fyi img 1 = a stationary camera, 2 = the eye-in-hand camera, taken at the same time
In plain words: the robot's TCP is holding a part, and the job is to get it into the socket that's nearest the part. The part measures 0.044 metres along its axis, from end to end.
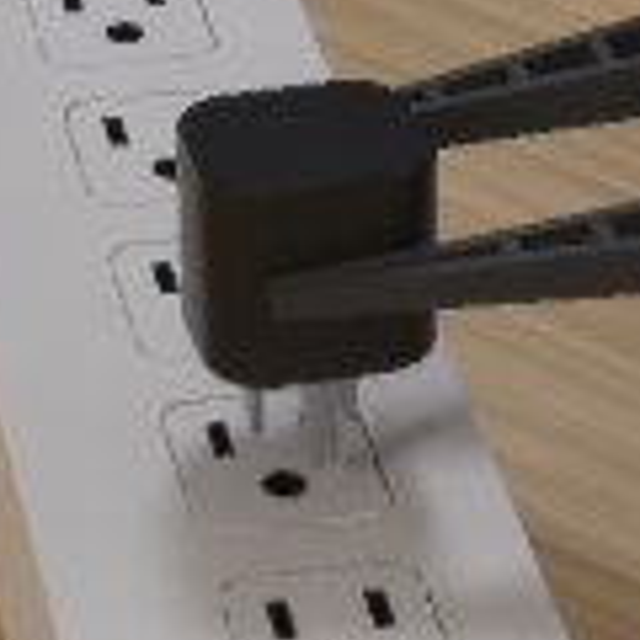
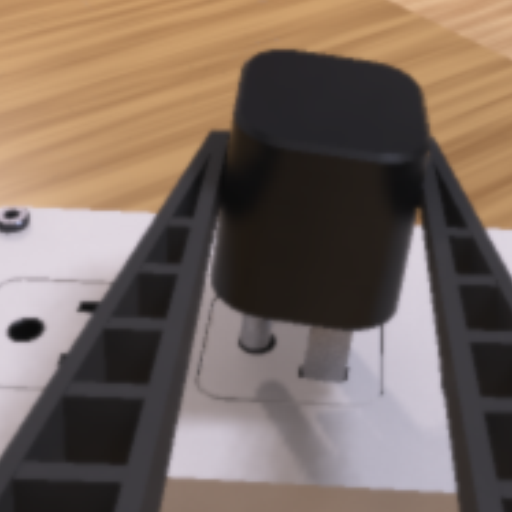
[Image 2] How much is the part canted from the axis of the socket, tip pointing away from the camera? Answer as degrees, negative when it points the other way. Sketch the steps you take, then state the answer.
Tip at (290, 346)
30 mm back along its center line: (319, 181)
If it were straight, that would be at (294, 181)
The difference has a component of 1.7 px farther from the camera
At about 3.67 px/mm, that's 1.7 / 3.67 = 0.5 mm
Its top leans asin(0.5 / 30) = 1° that way, so its tip points closer to the camera
Answer: -1
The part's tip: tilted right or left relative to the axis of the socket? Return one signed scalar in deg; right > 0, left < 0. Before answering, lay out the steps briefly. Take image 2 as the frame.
Tip at (290, 346)
30 mm back along its center line: (319, 181)
If it were straight, that would be at (294, 181)
The difference has a component of 25.2 px right
At about 6.72 px/mm, that's 25.2 / 6.72 = 3.8 mm
Its top leans asin(3.8 / 30) = 7° that way, so its tip points left
Answer: -7
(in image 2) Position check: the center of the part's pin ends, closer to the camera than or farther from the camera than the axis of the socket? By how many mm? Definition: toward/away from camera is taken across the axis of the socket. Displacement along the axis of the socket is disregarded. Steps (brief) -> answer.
Image 2: tip at (290, 346), socket at (293, 343)
Image 1: tip at (309, 436), socket at (275, 457)
Let g be the gap along the axis, d the offset away from image 2's camera, and s the offset to the right in image 2
s ≈ -0.4 mm
In image 2 it looks -0.5 mm out along the axis: 0.77 g + 0.64 d = -0.5
In image 1 it looks 4.4 mm across the axis (right is positive): -0.96 d - 0.28 s = 4.4
Solving: g = 3.1 mm, d = -4.5 mm
Answer: 4.5 mm closer
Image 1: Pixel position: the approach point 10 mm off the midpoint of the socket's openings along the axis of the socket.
(277, 396)
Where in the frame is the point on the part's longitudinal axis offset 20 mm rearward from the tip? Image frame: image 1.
(307, 301)
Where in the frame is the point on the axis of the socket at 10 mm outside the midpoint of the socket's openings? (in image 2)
(294, 291)
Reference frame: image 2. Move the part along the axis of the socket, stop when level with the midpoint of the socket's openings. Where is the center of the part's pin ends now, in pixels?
(290, 362)
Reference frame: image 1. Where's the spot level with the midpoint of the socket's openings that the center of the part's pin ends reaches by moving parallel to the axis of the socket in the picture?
(308, 454)
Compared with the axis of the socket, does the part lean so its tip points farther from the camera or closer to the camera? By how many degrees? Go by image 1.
7° closer
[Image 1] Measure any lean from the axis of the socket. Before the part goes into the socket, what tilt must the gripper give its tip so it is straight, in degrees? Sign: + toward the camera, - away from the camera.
-7°
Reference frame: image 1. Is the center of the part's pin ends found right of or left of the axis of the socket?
Right
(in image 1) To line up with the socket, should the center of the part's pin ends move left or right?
Left
